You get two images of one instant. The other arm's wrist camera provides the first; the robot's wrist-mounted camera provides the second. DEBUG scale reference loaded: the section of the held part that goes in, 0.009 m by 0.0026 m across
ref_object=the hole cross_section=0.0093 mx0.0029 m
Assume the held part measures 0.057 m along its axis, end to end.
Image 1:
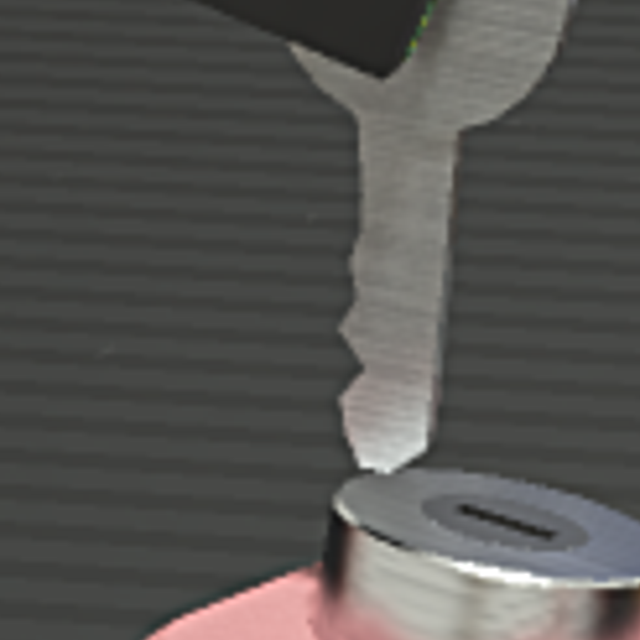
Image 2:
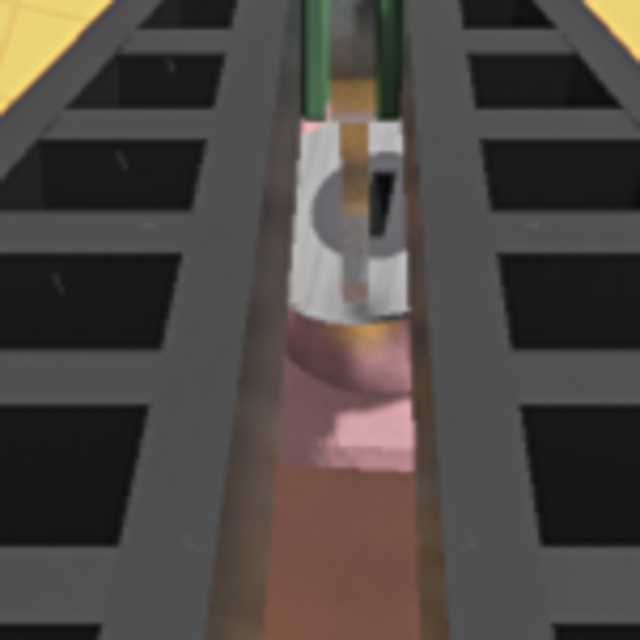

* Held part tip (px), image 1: (379, 464)
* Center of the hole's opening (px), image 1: (505, 522)
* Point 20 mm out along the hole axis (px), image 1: (550, 300)
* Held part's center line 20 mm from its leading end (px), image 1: (398, 252)
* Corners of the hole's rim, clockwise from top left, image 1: (451, 510), (465, 504), (560, 534), (546, 540)
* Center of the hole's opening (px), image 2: (378, 204)
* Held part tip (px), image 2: (355, 291)
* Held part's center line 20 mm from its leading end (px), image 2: (354, 158)
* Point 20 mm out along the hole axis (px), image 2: (342, 70)
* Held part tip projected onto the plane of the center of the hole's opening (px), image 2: (358, 302)
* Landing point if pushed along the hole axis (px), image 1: (375, 482)
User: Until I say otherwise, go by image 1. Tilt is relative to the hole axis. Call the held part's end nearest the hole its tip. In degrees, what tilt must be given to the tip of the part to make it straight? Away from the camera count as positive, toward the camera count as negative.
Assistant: -10°
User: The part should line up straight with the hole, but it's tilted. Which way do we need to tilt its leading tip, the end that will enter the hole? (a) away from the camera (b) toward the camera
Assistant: b
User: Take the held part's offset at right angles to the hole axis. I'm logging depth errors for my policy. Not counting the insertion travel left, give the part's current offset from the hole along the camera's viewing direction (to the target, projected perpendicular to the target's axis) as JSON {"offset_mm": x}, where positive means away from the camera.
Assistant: {"offset_mm": 4.8}
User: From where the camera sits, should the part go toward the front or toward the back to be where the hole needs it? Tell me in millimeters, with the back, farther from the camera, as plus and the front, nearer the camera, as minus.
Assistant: -4.8 mm
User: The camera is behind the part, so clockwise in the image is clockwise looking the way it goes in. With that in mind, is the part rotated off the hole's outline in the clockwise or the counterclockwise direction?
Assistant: It's rotated off in the counterclockwise direction.
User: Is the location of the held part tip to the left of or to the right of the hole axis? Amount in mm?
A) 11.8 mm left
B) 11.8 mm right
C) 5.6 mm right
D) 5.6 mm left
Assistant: A
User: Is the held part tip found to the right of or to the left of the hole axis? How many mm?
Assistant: 11.8 mm left
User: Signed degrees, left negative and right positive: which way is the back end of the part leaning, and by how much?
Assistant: -5°
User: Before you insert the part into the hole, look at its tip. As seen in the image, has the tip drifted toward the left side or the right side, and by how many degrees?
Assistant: The right side, 5 degrees
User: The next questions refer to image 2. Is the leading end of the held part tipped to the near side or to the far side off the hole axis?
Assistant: Far side
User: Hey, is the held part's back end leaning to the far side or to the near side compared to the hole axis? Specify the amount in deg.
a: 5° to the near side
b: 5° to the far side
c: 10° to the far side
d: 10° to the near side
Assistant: a
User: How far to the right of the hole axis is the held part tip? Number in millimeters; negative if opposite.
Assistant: -4.7
